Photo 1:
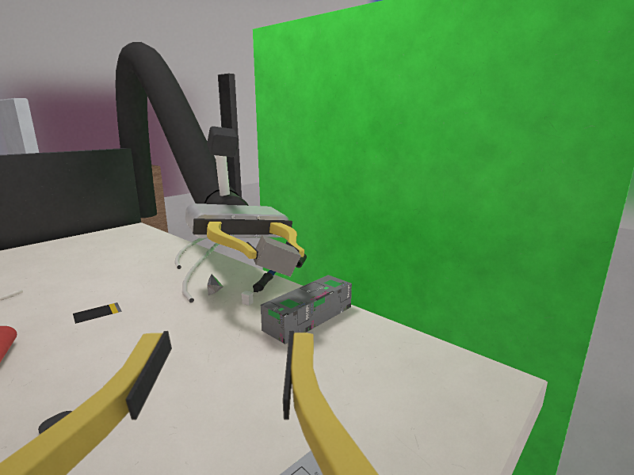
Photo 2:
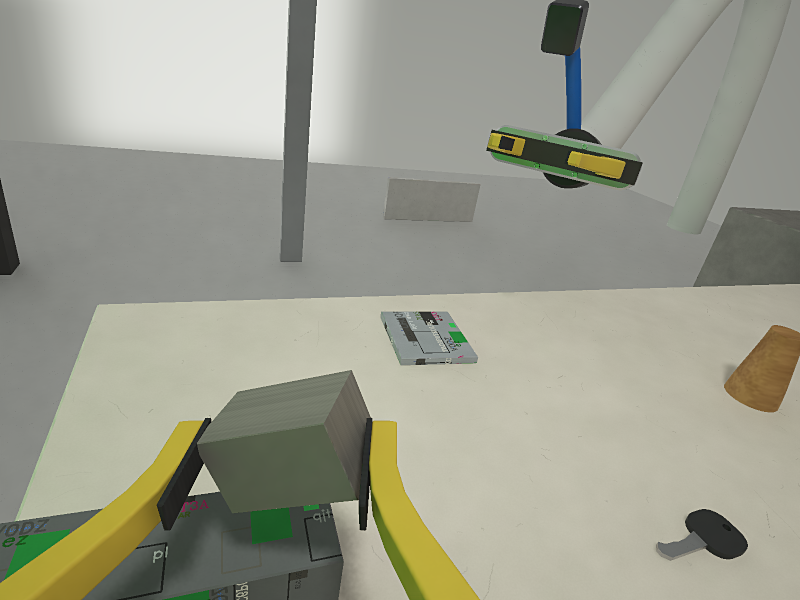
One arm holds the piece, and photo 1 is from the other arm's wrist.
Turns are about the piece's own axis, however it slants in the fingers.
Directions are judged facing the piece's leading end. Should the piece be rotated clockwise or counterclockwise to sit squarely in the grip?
Counterclockwise

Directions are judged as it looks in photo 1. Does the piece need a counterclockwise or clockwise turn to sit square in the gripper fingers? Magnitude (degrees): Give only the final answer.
18° counterclockwise

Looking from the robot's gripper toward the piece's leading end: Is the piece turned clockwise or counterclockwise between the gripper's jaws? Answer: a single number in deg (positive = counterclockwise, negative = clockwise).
18

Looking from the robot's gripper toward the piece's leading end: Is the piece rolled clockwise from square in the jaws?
No
